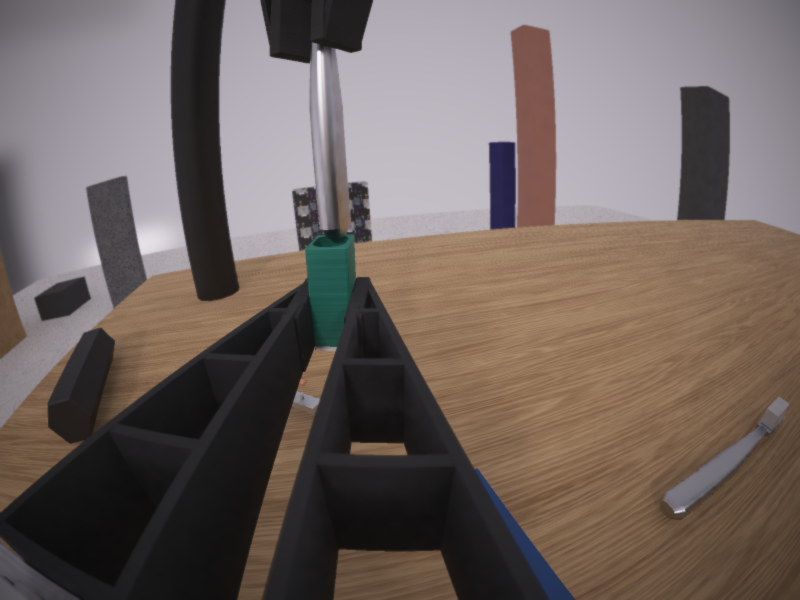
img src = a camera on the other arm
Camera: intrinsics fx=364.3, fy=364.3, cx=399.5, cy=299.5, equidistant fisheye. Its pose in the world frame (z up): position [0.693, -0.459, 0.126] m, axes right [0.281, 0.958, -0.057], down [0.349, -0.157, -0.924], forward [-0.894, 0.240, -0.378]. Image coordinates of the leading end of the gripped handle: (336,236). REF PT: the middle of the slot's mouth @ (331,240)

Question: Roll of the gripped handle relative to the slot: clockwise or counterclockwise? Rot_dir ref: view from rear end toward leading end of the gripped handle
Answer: Clockwise
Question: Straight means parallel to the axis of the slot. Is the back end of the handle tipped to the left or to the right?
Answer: left
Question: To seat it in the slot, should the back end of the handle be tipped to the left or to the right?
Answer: right
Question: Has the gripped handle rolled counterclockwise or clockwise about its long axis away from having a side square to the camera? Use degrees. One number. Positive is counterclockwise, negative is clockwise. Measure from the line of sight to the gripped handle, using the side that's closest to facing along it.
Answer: -21.3
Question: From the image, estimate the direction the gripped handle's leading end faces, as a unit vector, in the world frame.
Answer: [-0.01, 0.00, -1.00]
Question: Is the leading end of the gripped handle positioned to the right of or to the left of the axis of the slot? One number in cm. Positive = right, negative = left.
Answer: +0.21
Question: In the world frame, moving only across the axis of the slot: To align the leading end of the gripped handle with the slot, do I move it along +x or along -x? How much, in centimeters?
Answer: +x, 0.53 cm
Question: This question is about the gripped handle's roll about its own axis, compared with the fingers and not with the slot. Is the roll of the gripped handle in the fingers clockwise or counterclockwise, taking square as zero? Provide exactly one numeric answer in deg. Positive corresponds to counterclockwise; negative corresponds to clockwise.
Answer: +20.7
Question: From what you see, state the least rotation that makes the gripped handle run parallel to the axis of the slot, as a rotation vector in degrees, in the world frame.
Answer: [-3, 1, 0]
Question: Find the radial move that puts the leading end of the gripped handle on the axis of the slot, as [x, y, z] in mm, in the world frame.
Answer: [5.3, -2.7, 0.0]
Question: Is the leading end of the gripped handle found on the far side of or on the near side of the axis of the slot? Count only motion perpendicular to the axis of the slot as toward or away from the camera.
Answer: Far side
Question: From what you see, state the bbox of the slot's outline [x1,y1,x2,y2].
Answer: [312, 235, 348, 247]
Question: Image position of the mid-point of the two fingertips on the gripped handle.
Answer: (315,52)
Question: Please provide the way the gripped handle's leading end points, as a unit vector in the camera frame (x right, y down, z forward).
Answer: [0.05, 0.92, 0.39]
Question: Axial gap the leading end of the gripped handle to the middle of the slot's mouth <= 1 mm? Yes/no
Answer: Yes
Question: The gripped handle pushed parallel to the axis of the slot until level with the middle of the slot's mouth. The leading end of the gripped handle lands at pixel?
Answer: (336,236)
